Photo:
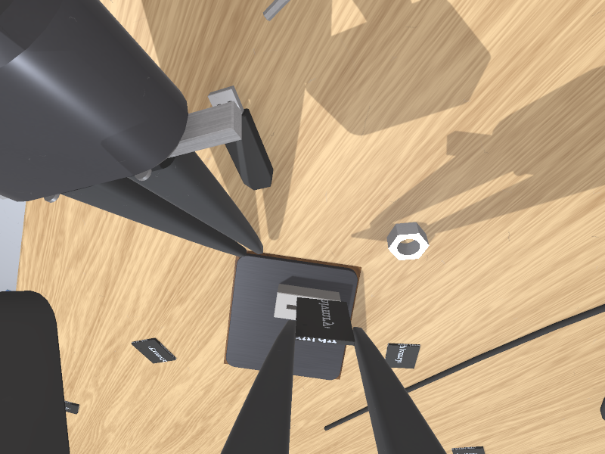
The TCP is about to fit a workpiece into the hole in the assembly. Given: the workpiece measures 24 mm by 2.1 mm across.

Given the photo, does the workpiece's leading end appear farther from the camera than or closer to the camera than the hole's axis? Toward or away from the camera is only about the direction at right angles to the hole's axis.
Closer

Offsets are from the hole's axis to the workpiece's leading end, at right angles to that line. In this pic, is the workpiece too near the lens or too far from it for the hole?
Too near

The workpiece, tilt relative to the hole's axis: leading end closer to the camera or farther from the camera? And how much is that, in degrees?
5° closer

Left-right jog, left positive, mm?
8 mm

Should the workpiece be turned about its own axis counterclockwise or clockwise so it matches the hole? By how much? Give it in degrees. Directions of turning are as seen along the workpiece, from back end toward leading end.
2° clockwise

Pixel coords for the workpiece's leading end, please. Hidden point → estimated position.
x=321, y=301

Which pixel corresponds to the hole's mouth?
x=307, y=309

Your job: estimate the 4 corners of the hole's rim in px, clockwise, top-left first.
x=286, y=304, x=327, y=310, x=327, y=314, x=286, y=308

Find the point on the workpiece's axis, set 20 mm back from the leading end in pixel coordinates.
x=323, y=324

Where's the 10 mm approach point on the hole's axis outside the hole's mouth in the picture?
x=307, y=317

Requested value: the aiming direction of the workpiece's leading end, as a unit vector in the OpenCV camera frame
[0.01, -0.31, 0.95]

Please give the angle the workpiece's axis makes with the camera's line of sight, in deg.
29

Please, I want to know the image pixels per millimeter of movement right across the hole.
1.7

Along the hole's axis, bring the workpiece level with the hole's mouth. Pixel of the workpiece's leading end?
x=318, y=273

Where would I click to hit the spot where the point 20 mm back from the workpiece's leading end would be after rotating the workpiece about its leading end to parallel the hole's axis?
x=323, y=320
